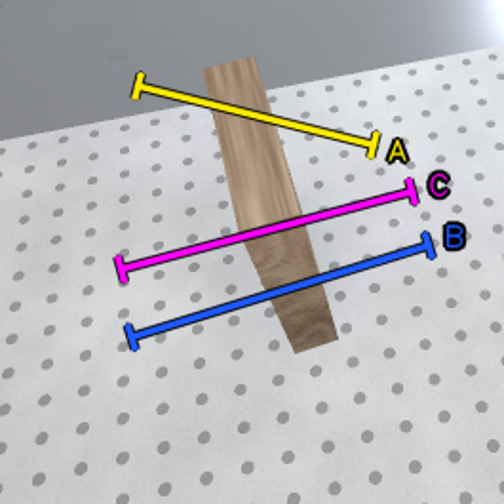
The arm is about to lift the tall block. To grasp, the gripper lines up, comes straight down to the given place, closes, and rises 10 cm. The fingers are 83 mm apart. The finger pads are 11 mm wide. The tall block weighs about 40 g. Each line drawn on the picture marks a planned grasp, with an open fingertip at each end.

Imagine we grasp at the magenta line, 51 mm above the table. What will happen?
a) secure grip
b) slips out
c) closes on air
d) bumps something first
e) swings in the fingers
a
